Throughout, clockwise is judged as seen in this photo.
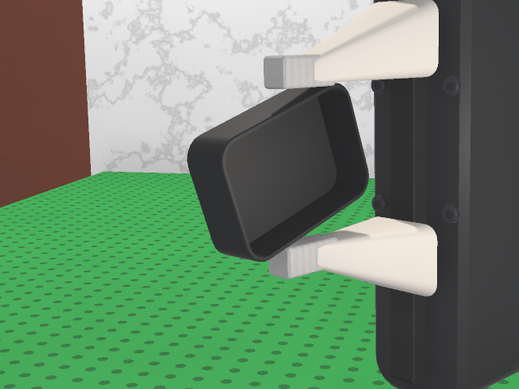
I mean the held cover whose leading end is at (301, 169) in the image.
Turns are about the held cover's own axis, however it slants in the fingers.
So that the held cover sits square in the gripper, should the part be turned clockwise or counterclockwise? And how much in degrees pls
clockwise, 18°
